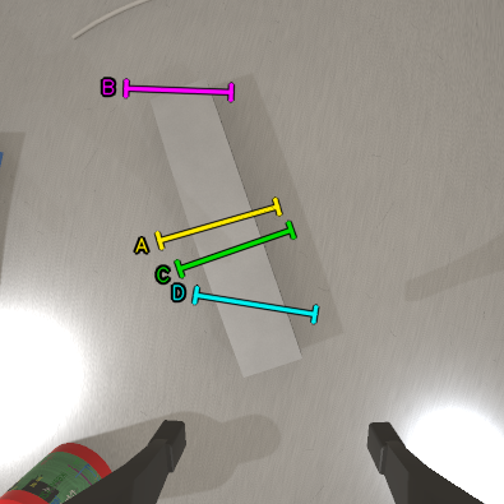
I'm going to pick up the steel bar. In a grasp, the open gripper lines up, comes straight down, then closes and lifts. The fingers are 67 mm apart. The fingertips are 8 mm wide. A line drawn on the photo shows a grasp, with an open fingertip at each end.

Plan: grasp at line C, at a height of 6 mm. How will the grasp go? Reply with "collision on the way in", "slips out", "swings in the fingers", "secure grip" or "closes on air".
secure grip
